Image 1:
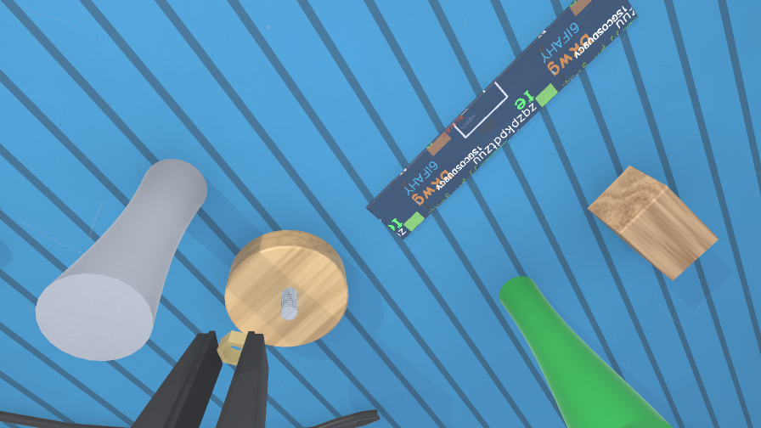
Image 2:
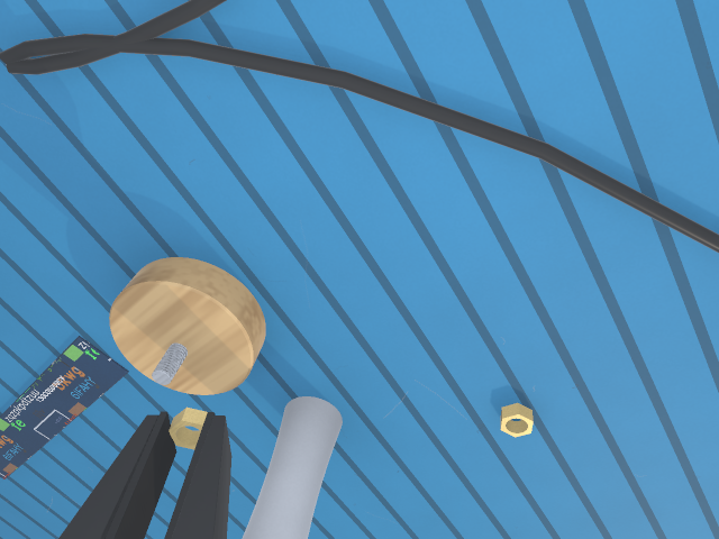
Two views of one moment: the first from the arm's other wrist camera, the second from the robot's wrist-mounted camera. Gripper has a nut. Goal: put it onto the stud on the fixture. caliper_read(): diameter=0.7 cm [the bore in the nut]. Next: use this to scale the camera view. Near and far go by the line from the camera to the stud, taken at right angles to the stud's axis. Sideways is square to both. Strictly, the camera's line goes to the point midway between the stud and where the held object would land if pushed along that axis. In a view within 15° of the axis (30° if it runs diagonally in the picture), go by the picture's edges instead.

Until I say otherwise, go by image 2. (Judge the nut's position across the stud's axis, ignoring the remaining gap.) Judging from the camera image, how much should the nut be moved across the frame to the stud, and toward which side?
13.9 mm toward the left
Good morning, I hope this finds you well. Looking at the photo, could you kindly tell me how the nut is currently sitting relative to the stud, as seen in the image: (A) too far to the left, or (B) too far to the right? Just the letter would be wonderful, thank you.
B
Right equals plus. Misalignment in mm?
13.9 mm
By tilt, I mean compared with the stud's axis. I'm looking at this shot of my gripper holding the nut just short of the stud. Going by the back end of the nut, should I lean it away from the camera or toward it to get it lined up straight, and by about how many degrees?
Away from the camera, 9°
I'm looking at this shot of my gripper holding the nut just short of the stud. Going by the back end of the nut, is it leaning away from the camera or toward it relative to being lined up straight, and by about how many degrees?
Toward the camera, 9°
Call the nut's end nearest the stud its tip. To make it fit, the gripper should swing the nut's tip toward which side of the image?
Right
